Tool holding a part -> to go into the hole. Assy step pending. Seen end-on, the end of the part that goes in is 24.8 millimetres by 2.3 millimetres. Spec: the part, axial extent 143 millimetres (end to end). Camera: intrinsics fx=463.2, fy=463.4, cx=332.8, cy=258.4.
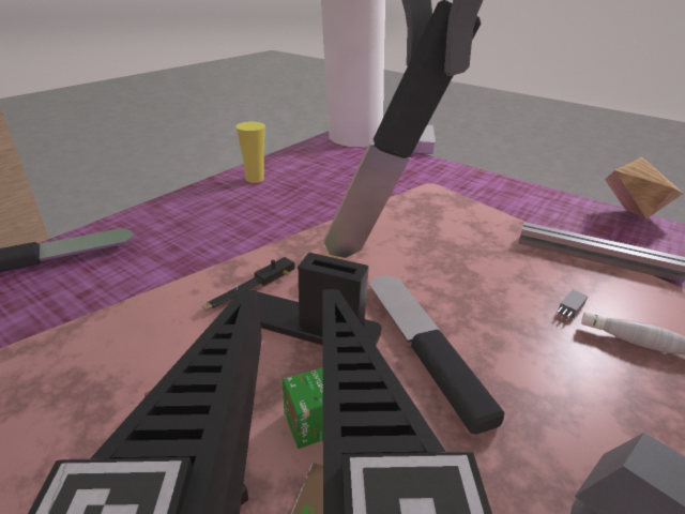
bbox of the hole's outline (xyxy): [310, 258, 356, 273]
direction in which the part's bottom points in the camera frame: [-0.38, 0.77, 0.51]
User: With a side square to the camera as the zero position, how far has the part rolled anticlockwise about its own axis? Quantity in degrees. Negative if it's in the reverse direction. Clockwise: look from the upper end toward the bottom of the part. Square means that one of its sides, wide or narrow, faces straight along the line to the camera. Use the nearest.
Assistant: 29
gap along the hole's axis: 8.3 mm
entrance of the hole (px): [333, 265]
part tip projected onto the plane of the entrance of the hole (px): [336, 267]
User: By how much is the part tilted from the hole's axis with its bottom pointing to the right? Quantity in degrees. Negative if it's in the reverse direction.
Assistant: -21
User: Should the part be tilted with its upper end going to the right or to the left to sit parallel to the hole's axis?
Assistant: left
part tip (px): [337, 255]
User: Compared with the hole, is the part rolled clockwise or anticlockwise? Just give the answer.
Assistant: anticlockwise
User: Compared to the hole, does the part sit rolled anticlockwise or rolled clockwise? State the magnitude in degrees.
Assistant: anticlockwise, 35°
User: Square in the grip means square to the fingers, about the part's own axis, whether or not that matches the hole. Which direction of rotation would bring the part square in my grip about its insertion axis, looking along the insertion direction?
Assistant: Counterclockwise
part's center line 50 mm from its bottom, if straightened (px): [339, 178]
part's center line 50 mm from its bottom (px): [372, 185]
